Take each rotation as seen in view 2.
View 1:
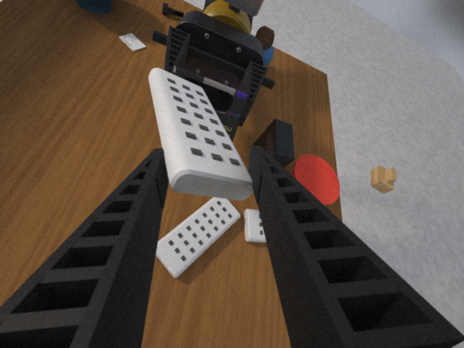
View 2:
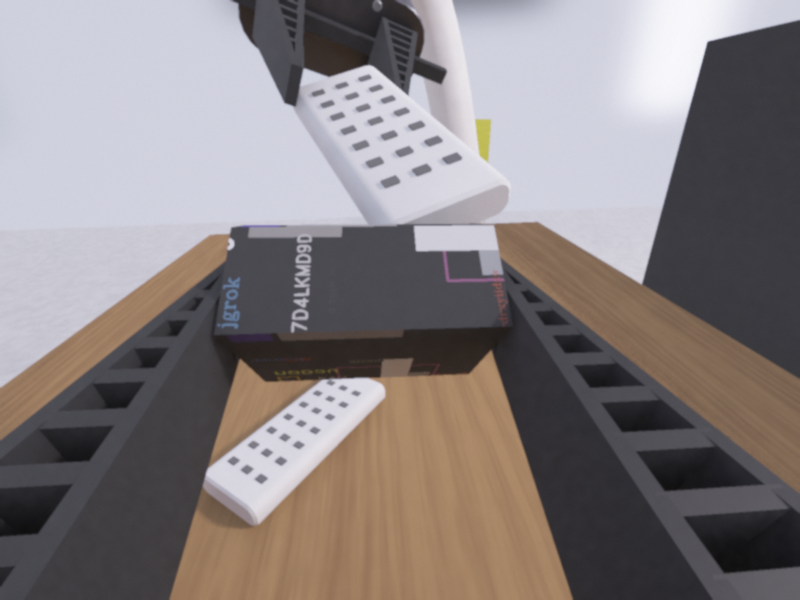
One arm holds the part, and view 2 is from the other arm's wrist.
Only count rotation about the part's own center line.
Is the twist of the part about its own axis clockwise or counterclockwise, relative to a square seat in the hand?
counterclockwise
